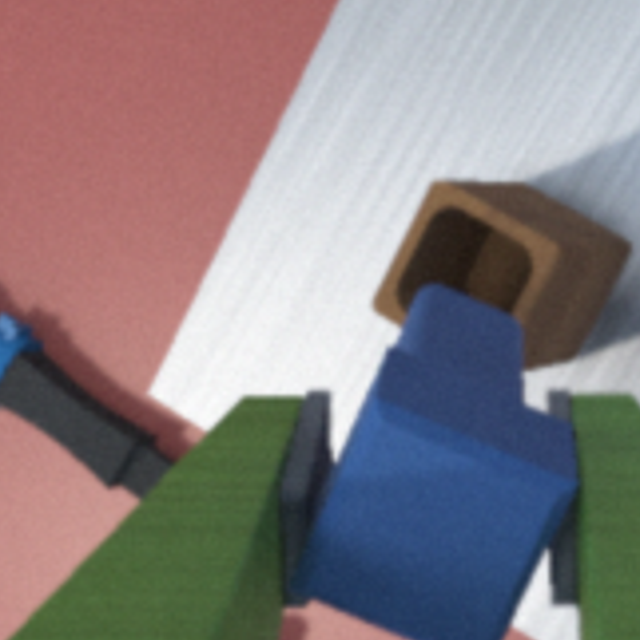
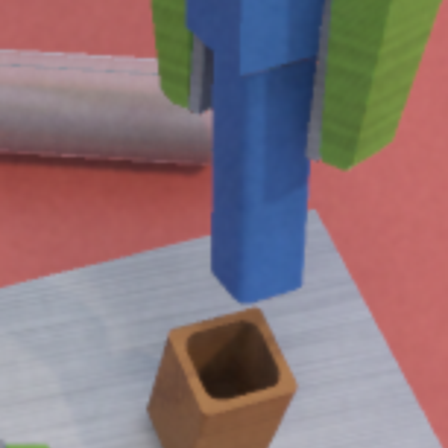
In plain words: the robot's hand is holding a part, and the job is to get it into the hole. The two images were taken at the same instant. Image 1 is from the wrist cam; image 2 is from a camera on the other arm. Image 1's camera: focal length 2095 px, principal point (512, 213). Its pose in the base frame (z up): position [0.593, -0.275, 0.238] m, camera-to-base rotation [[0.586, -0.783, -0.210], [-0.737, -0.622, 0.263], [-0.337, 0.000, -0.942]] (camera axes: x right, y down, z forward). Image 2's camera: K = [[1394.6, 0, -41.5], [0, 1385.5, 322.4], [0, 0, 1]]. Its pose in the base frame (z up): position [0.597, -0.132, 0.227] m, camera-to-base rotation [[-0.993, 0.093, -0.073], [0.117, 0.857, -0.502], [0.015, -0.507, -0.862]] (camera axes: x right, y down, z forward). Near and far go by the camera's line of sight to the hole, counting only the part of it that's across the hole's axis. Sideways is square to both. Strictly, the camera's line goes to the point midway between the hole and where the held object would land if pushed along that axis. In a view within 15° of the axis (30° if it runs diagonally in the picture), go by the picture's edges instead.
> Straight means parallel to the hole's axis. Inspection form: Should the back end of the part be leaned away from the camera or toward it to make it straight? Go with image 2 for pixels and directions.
The back end should be leaned 17° toward the camera.
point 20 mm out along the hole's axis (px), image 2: (260, 286)
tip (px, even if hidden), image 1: (453, 350)
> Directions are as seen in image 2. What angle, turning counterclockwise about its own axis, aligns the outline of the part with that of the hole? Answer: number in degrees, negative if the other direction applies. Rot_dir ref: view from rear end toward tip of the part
-2
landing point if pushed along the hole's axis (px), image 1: (497, 343)
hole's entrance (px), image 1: (464, 278)
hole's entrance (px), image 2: (232, 359)
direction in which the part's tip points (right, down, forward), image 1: [0.00, -0.17, 0.99]
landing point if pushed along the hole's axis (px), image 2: (240, 320)
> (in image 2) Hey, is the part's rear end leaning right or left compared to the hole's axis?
left
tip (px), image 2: (256, 278)
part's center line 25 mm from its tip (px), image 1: (445, 425)
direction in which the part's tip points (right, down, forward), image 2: [0.10, 0.78, 0.62]
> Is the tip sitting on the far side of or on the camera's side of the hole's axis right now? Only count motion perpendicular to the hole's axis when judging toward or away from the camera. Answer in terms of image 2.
far side
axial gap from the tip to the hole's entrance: 11.3 mm
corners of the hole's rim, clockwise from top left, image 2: (179, 336), (253, 316), (286, 383), (210, 404)
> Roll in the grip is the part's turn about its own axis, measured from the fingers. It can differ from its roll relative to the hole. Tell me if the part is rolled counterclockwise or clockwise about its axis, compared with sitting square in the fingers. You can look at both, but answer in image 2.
clockwise
